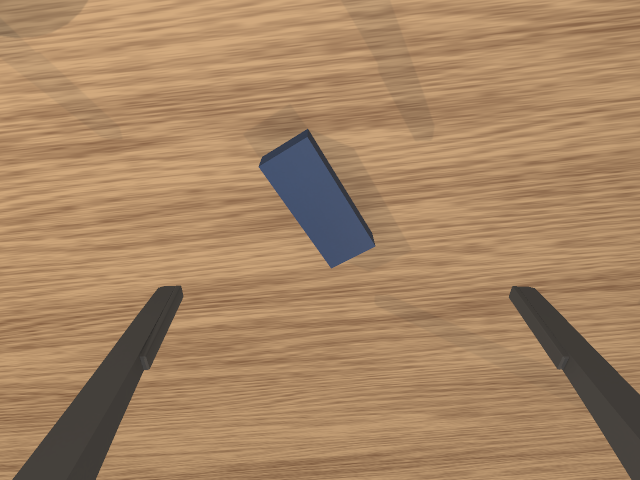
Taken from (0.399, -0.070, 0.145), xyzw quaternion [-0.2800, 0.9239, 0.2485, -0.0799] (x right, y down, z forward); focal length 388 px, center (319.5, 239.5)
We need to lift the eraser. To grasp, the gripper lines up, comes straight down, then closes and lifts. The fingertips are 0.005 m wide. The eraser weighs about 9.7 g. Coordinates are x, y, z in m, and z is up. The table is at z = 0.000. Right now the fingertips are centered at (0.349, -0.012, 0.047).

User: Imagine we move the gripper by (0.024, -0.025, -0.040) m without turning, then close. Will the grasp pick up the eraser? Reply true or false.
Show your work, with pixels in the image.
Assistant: Open fingertips: (182, 145) and (468, 146)
Their height above the table: 0.007 m
Way in: clear.
The fingers overlap it by 0.005 m from their tips.
They only catch its edge, so the first finger pushes it aside.
Answer: false

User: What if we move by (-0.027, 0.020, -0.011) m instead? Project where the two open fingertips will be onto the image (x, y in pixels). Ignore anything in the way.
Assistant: (235, 339) and (506, 339)

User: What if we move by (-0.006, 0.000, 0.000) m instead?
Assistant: (201, 299) and (523, 300)

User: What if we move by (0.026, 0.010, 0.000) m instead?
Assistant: (90, 275) and (426, 276)

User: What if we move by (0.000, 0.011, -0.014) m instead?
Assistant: (181, 287) and (469, 287)

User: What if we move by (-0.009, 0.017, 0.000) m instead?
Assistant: (187, 337) and (490, 337)
